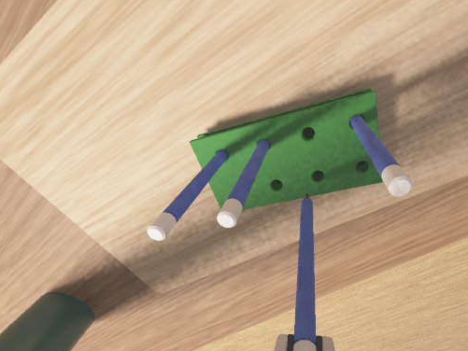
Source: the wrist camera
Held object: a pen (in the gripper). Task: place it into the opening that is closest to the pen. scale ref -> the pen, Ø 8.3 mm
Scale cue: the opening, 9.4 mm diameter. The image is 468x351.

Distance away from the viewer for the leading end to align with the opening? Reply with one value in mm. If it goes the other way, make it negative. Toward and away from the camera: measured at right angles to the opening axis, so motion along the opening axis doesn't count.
-6
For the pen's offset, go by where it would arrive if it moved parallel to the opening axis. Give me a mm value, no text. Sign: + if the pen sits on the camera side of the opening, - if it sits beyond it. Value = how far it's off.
-6
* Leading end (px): (307, 193)
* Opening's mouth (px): (318, 176)
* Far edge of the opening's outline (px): (318, 182)
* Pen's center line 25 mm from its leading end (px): (306, 211)
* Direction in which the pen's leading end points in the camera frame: [0.08, -0.54, 0.84]
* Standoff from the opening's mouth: 18 mm
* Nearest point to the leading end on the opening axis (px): (318, 186)
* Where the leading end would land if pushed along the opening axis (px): (307, 183)
